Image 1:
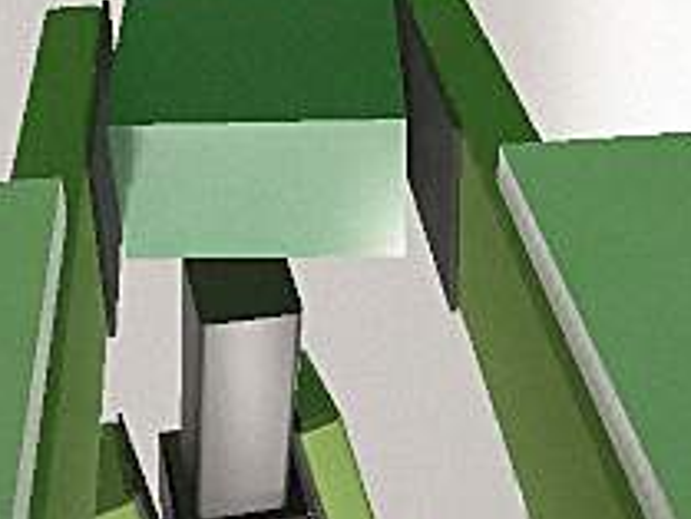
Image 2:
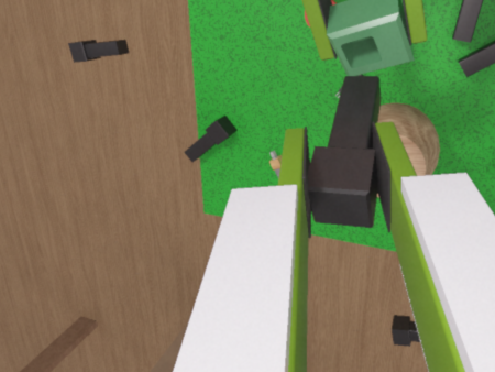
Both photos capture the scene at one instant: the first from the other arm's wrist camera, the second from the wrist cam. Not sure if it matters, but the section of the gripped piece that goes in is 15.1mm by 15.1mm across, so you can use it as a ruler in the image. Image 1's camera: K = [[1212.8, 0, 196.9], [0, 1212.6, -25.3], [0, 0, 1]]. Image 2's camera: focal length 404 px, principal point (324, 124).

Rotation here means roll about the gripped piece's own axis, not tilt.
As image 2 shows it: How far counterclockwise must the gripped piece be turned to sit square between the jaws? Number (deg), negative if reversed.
-5.5
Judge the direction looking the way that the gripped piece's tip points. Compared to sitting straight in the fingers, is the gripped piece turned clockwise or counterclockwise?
Counterclockwise
